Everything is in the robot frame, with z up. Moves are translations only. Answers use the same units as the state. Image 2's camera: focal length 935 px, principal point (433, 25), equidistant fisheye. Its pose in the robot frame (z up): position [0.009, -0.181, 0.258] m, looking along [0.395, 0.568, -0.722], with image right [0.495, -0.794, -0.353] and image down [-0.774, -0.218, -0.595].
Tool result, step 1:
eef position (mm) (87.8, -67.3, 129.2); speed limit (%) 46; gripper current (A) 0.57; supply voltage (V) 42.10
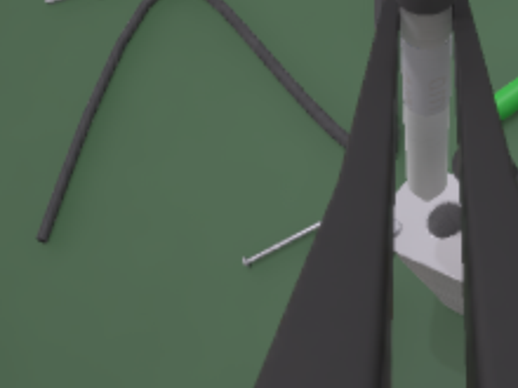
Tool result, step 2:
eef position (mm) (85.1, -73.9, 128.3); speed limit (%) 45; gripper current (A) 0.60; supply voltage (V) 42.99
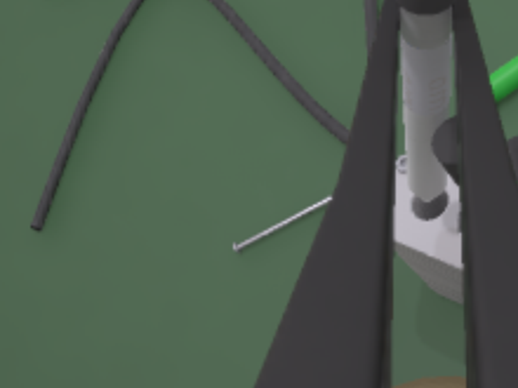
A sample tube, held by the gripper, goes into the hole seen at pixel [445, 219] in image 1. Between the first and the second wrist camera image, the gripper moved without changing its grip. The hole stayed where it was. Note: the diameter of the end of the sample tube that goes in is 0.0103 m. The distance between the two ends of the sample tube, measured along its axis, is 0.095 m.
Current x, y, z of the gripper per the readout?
(85.1, -73.9, 128.3)

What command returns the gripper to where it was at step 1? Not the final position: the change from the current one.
(2.7, 6.6, 0.9)

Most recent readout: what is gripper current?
0.60 A
